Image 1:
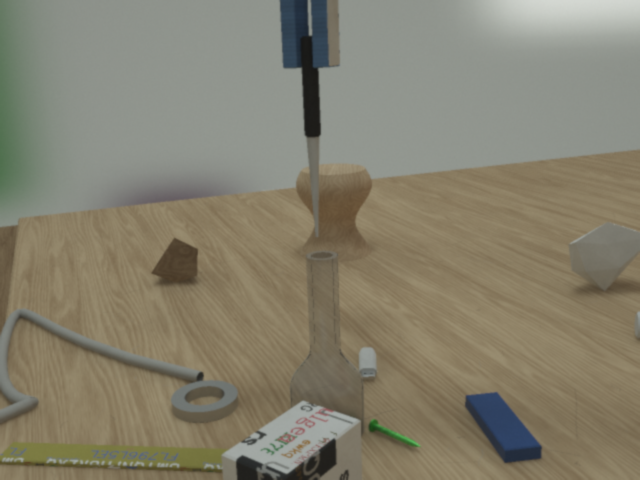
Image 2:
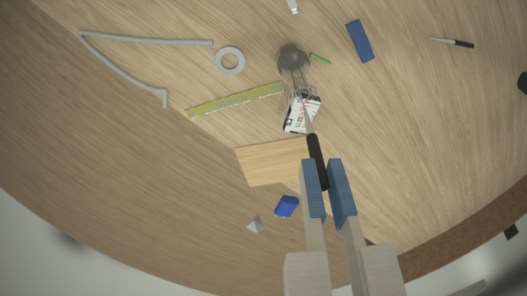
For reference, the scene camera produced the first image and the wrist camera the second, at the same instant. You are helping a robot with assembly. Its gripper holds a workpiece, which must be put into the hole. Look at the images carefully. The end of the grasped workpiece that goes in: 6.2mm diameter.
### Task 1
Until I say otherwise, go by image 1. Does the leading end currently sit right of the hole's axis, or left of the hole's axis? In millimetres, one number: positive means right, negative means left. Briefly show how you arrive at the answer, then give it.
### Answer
Leading end at [317, 236], hole at [321, 255]
Gap along the axis ≈ 10.2 mm
Pushed straight in, it lands at [317, 256]
Its miss has a component of 4.1 px left
Scale that way ≈ 2.06 px/mm
Offset = 4.1 / 2.06 = 2.0 mm
Answer: -2.0
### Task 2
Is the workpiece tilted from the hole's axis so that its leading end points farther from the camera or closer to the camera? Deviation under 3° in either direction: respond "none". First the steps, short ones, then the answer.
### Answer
If it were straight, the workpiece would be seen about 75° from end-on
It's seen about 77° from end-on
Its back end leans 77 - 75 = 2° farther from the camera, so its leading end points closer to the camera
Answer: none
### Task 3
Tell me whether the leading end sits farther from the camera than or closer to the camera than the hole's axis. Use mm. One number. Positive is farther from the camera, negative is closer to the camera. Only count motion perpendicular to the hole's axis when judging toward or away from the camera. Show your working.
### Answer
Image 1: leading end at [317, 236], hole at [321, 255]
Image 2: leading end at [303, 102], hole at [302, 93]
Let g be the gap along the axis, d the offset away from image 1's camera, and s the offset to the right in image 1
s ≈ -2.0 mm
In image 1 it looks 9.0 mm out along the axis: 0.96 g + 0.29 d = 9.0
In image 2 it looks 7.3 mm out along the axis: 0.49 g - 0.87 d - 0.08 s = 7.3
Solving: g = 10.1 mm, d = -2.5 mm
Answer: -2.5
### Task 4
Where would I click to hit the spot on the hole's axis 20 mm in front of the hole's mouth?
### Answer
[320, 215]
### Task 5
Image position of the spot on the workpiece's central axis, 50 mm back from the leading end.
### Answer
[312, 131]
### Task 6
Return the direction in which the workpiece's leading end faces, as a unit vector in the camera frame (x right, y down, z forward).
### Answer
[0.04, 0.97, 0.24]
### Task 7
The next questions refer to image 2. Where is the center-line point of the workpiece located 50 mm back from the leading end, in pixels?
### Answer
[312, 138]
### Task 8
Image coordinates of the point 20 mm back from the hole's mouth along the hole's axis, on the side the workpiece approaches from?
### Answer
[306, 105]
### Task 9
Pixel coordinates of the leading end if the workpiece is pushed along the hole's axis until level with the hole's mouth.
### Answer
[301, 96]
